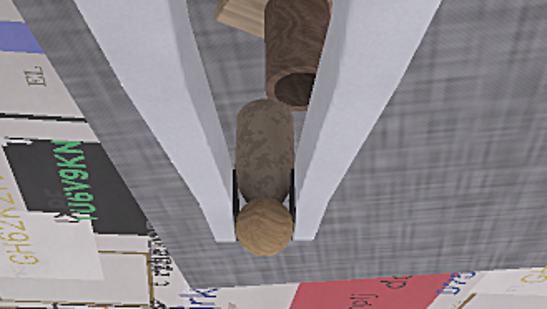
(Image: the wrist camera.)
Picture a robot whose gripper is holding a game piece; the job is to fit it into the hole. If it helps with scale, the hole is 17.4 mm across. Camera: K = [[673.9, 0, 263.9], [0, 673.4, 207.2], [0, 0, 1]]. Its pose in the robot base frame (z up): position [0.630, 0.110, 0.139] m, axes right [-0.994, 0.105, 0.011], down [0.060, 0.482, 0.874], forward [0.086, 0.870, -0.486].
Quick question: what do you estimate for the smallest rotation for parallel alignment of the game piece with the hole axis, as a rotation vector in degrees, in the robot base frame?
[-11, 0, 0]

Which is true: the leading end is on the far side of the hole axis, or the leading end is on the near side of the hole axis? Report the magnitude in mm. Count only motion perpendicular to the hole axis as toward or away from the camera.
Near side, 7.8 mm

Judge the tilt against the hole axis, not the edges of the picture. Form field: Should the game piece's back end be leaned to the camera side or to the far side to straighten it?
The back end should be leaned 11° to the far side.

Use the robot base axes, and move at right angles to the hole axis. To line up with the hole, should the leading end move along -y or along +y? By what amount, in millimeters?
+y, 8.4 mm

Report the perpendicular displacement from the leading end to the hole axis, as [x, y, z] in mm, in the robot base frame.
[-10.8, 8.4, 0.0]

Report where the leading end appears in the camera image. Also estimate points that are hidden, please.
(265, 119)

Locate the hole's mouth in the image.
(300, 89)

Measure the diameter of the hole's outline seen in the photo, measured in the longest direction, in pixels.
54 px

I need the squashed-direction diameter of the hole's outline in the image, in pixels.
34 px

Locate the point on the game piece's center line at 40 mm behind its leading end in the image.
(264, 223)

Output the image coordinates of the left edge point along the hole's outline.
(273, 90)

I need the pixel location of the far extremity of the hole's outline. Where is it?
(300, 106)

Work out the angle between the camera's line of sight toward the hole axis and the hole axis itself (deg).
51 degrees

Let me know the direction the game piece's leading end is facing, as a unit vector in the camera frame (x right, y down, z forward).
[0.01, -0.76, 0.65]

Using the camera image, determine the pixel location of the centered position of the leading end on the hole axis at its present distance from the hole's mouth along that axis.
(302, 133)

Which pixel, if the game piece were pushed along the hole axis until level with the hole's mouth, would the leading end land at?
(264, 75)
